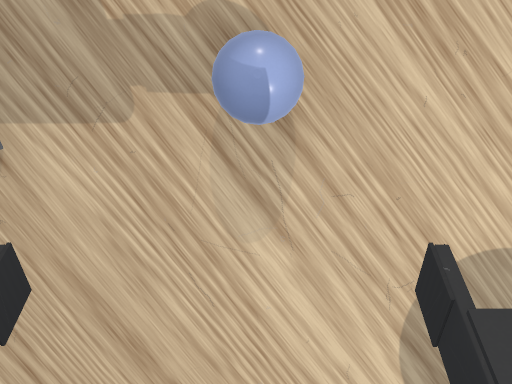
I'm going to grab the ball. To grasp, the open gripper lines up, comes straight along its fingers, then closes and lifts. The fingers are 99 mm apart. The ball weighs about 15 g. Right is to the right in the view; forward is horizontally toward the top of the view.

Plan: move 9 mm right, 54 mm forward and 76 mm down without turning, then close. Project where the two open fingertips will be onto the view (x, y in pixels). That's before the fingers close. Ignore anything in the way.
[130, 73] and [386, 72]

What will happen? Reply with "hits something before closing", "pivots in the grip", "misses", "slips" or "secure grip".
secure grip
